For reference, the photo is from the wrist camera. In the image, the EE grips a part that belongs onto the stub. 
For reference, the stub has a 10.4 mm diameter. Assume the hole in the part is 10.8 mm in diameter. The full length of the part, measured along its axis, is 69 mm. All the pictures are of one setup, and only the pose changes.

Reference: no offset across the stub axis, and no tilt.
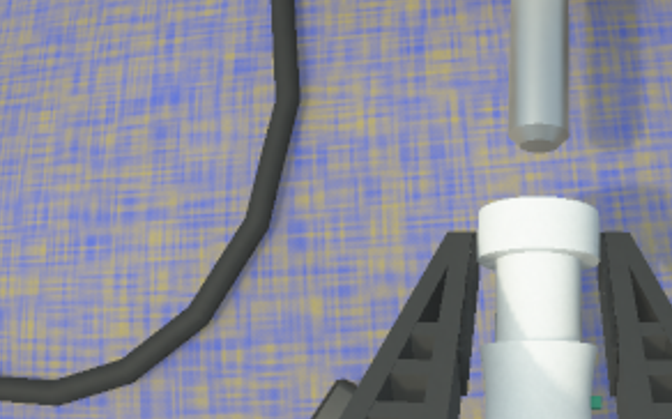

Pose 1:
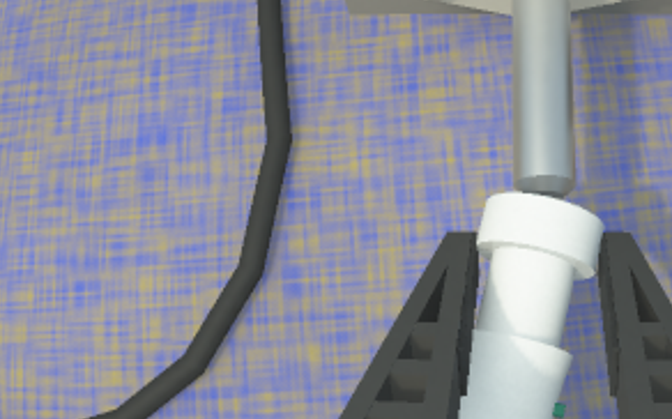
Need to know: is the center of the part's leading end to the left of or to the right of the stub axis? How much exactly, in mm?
0 mm
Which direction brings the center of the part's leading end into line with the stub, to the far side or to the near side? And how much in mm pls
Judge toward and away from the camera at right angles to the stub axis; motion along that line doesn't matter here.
0 mm

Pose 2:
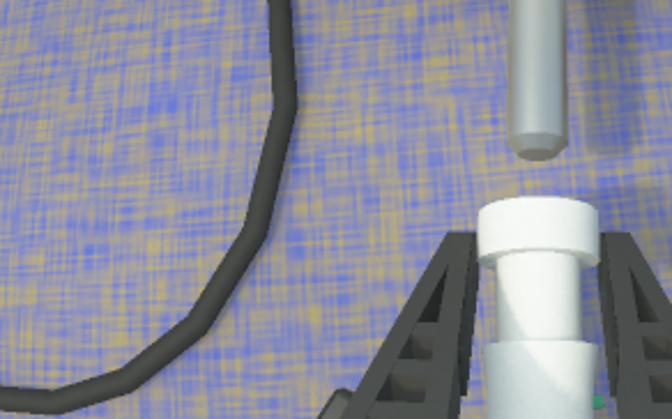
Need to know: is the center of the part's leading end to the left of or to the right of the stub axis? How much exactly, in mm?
0 mm

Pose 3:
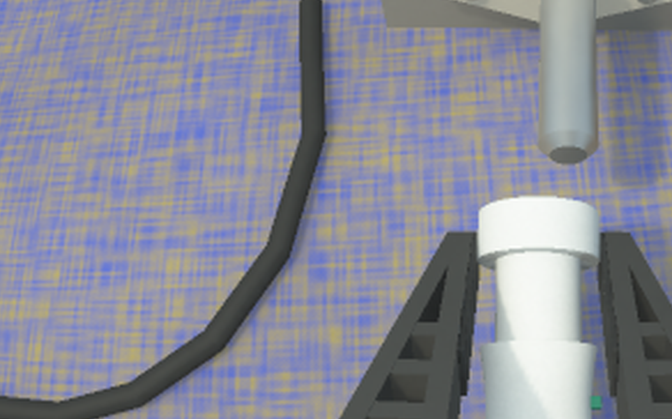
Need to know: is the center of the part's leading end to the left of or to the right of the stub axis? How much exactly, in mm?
5 mm left
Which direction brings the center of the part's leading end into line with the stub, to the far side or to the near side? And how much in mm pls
0 mm

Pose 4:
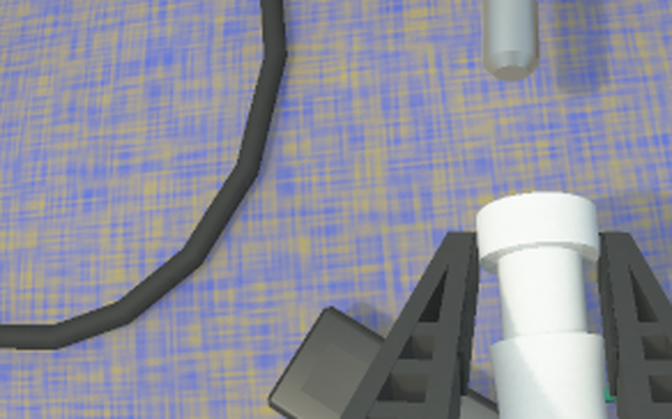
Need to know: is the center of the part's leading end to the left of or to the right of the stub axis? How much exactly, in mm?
4 mm right
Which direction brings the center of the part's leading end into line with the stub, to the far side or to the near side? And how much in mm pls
6 mm to the far side

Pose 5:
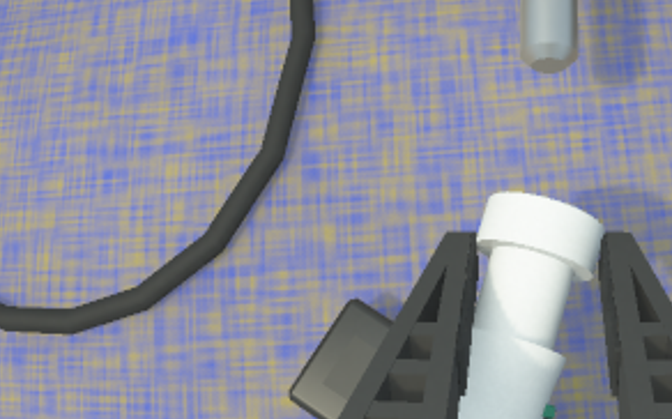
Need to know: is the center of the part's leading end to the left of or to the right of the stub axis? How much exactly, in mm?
0 mm
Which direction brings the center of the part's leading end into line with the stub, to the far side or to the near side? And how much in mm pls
2 mm to the far side

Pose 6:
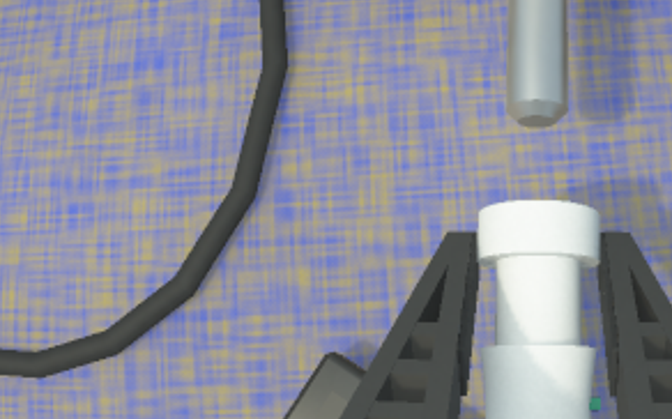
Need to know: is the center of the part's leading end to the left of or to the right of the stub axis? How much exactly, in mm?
0 mm
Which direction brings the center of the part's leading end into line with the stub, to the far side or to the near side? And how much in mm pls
1 mm to the near side

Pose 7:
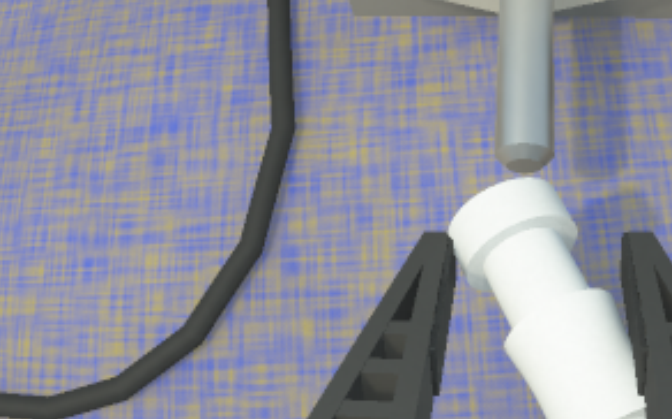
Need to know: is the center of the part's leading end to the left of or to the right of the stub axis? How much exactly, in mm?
4 mm left
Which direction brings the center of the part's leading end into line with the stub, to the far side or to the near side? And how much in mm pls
4 mm to the far side
